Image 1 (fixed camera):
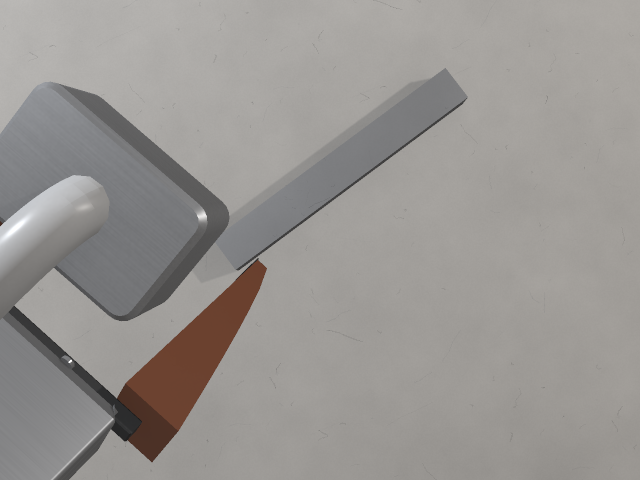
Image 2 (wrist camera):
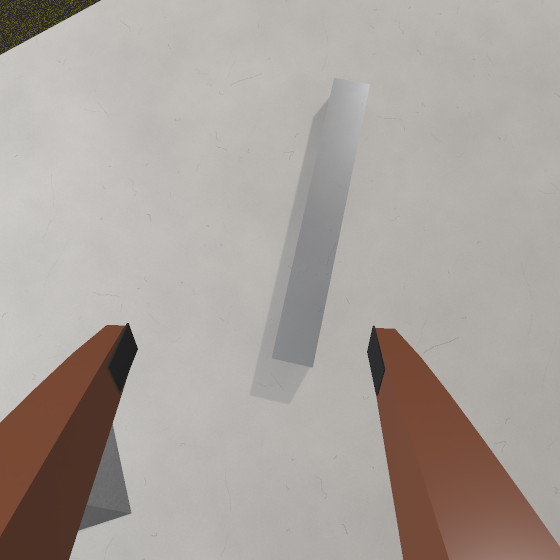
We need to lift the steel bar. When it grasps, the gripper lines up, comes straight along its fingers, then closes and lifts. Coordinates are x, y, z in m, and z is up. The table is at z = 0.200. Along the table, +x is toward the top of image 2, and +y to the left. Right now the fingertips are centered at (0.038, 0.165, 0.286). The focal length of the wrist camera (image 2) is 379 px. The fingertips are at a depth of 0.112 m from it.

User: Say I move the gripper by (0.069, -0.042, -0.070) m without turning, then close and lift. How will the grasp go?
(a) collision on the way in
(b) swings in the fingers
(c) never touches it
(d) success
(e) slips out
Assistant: d
